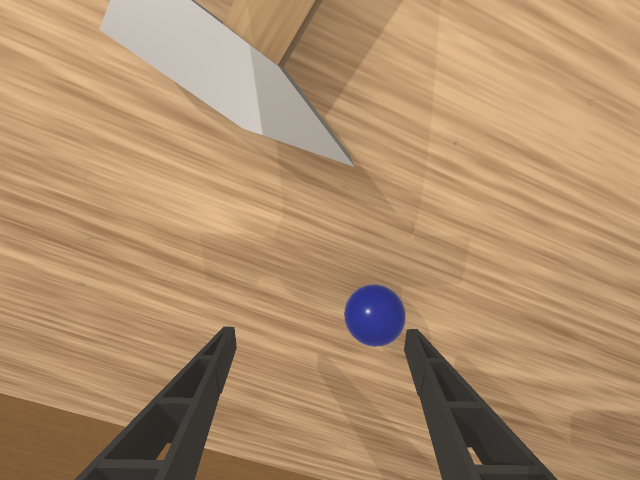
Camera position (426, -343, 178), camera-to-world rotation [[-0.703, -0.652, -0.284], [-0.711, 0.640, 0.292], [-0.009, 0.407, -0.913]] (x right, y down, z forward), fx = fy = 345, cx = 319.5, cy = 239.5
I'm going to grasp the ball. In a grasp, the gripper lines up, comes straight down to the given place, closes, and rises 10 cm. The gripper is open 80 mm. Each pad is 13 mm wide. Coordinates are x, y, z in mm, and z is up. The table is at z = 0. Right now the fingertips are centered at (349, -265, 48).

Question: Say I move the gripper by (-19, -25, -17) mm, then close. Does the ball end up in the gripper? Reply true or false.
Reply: false

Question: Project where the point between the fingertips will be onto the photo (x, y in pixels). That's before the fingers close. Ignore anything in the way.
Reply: (381, 311)

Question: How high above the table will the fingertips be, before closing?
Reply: 31 mm

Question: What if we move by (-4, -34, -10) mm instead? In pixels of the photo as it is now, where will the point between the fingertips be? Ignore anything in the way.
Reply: (376, 288)
